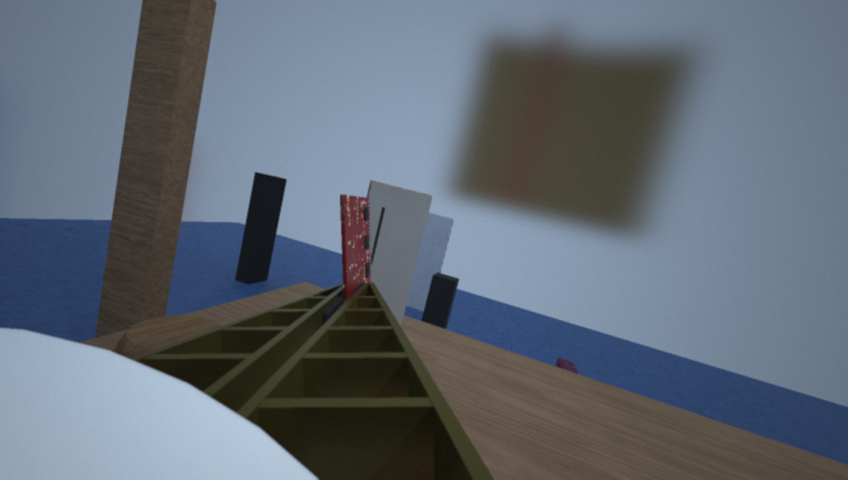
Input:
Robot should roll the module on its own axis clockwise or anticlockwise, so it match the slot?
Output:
clockwise

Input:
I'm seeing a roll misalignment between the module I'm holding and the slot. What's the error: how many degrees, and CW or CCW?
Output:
14° CCW

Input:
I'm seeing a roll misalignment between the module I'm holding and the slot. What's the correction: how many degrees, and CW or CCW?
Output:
14° CW

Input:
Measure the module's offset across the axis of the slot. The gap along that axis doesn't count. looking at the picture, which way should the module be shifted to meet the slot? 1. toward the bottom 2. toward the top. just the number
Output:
1

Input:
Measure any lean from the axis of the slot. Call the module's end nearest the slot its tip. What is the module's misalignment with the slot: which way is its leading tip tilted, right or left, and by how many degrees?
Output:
Right, 10 degrees

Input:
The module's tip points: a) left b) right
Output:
b

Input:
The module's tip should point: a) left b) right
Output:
a
